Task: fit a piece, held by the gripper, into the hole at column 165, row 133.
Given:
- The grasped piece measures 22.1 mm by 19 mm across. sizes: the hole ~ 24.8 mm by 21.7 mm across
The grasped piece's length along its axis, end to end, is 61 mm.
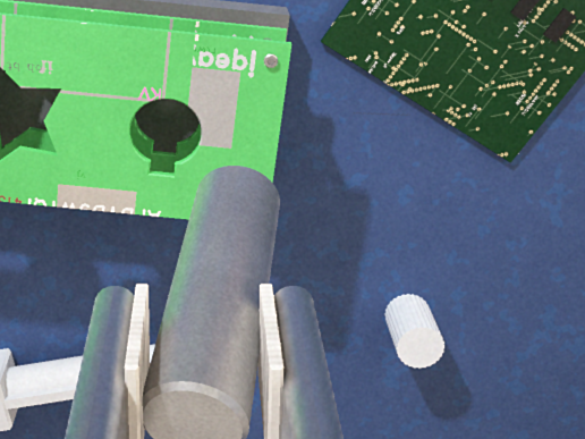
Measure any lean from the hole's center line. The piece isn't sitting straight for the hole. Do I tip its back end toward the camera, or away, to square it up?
Toward
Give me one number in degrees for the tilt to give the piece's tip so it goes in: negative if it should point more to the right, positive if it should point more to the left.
+9°
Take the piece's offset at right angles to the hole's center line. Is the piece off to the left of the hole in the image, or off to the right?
It's off to the right.
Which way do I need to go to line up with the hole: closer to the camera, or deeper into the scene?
Deeper into the scene.
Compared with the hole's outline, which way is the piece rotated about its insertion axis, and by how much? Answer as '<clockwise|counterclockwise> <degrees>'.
counterclockwise 6
